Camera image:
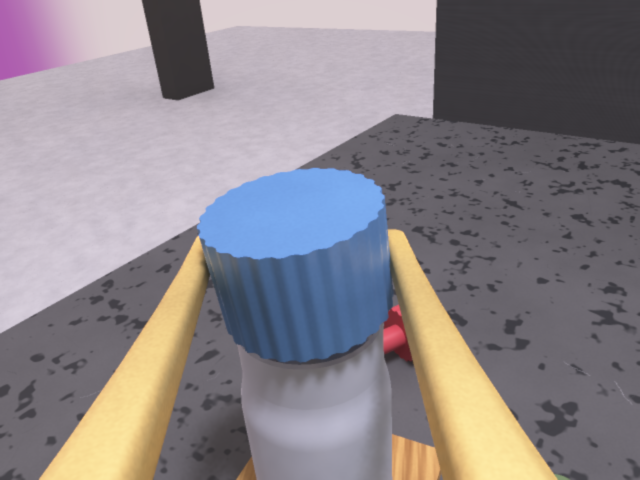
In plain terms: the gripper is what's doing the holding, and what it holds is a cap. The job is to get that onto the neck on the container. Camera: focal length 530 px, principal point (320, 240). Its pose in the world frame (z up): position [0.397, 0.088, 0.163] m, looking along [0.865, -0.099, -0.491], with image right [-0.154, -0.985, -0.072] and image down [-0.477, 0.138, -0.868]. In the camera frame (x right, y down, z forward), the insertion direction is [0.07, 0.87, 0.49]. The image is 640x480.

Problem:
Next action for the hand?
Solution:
Swing the cap's tail end 4° to the right, pivoting on its bottom. Then slide it straight on.
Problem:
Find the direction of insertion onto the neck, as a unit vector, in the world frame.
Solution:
[0.00, 0.00, -1.00]
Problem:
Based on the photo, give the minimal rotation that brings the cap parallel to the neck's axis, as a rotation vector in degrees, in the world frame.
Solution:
[4, 1, 0]
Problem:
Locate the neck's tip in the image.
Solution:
(308, 315)
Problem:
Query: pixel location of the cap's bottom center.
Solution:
(308, 301)
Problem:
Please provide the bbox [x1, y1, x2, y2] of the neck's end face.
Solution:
[237, 275, 379, 364]
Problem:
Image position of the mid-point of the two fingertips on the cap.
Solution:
(300, 238)
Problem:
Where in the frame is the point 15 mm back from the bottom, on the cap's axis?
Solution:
(299, 252)
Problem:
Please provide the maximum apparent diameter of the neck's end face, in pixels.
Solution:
143
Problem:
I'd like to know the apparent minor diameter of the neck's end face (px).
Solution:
88
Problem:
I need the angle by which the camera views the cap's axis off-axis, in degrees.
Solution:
53
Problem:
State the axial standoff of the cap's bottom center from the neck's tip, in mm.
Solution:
4.2
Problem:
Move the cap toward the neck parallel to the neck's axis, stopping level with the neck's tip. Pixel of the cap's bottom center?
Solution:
(310, 315)
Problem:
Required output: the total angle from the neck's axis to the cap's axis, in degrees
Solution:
4
